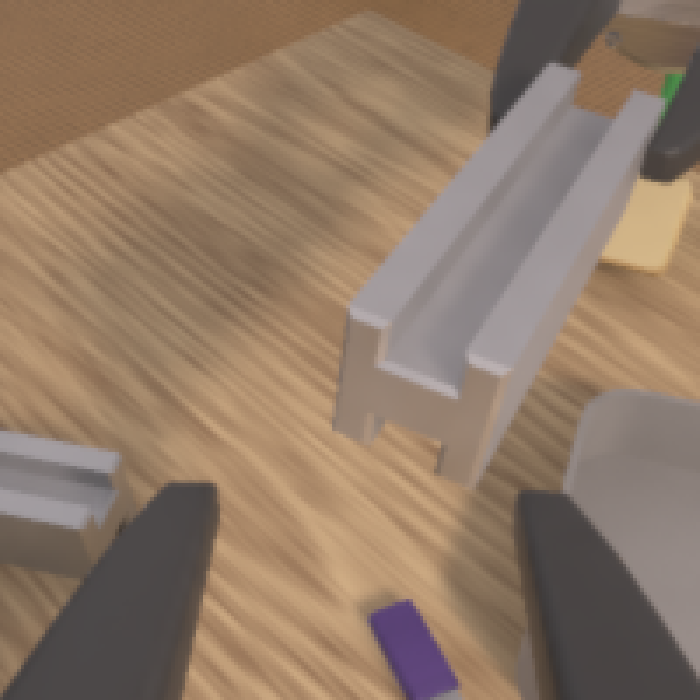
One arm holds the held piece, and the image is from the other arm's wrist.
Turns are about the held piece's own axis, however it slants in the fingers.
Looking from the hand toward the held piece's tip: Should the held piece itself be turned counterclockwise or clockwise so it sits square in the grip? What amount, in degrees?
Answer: 7° clockwise
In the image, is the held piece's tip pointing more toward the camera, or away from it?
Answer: toward
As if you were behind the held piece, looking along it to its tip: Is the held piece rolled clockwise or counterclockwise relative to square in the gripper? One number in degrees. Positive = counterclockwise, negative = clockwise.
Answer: 7
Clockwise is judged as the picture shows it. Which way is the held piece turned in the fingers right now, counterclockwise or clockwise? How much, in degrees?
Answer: 7° clockwise
